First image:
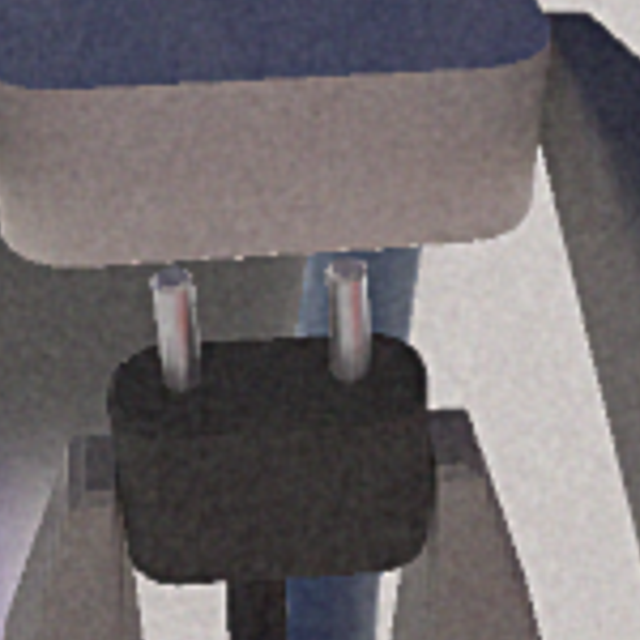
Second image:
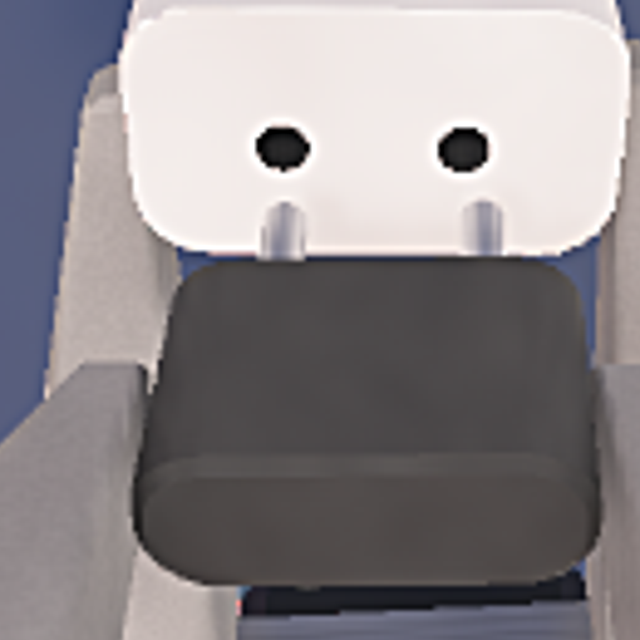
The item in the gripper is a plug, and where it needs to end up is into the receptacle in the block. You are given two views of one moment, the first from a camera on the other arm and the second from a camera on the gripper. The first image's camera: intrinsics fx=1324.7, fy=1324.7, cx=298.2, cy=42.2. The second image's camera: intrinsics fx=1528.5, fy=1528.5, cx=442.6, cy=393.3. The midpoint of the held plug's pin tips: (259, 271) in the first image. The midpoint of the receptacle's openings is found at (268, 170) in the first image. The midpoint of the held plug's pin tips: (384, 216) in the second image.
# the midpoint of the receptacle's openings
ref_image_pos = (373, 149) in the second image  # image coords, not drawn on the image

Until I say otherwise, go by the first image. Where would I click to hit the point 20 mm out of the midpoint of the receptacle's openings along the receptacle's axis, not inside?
(270, 318)
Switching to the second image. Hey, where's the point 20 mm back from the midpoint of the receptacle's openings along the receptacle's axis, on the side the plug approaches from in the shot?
(373, 262)
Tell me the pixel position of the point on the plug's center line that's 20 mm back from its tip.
(376, 352)
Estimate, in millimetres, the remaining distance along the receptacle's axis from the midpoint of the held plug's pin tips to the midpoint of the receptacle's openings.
14.7 mm
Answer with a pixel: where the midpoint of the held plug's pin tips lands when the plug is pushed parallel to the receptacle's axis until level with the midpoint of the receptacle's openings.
(383, 136)
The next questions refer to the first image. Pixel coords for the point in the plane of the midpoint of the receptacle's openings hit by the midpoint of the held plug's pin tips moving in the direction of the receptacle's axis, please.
(257, 161)
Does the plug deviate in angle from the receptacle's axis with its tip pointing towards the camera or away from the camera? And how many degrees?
2° away
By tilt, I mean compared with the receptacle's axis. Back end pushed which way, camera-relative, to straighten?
Away from the camera.
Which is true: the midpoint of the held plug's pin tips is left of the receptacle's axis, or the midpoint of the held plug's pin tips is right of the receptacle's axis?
left
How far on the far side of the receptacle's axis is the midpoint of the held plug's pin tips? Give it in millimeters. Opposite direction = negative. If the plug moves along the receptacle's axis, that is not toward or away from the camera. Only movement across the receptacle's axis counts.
+1.6
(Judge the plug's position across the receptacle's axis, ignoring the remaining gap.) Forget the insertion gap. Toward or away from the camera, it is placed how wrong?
Too far away from the camera
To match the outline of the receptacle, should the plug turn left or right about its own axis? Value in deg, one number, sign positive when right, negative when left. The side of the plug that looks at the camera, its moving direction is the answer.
+3
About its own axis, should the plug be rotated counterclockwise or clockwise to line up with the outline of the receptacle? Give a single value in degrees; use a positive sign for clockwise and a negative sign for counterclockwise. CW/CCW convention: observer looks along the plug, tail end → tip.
+3
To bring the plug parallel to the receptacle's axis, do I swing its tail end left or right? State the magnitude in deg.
2° left
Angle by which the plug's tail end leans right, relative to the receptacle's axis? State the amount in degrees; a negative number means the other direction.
+2
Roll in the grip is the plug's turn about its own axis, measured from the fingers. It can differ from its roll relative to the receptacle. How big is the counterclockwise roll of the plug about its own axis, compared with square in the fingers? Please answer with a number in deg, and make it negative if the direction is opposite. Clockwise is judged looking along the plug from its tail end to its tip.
+3
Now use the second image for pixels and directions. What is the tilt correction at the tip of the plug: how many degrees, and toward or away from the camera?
2° away from the camera
